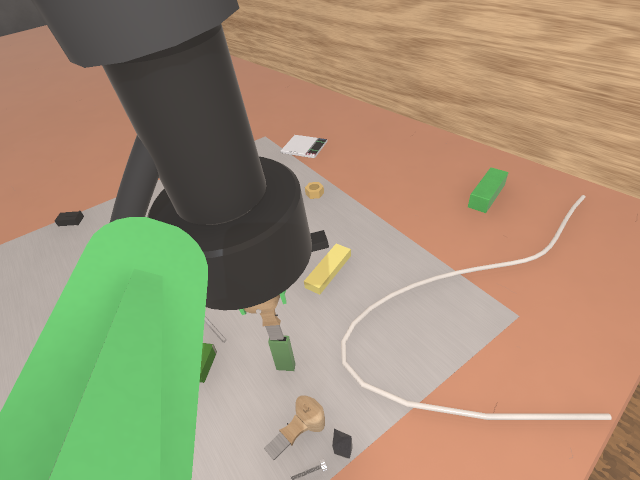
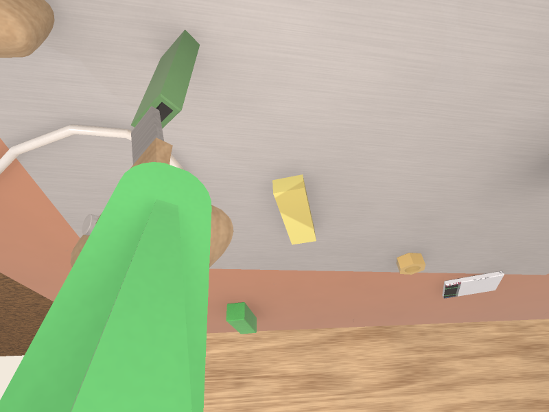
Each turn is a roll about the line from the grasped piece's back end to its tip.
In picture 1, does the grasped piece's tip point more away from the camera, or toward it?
away

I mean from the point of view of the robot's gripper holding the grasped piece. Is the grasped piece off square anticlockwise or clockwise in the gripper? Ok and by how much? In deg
18 degrees clockwise

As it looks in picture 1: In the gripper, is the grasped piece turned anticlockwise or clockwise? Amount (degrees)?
18 degrees clockwise

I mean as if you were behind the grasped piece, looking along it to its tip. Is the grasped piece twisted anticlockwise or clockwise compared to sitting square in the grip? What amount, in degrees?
18 degrees clockwise

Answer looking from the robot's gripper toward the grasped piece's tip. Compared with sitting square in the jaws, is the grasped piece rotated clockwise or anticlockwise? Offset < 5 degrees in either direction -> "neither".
clockwise
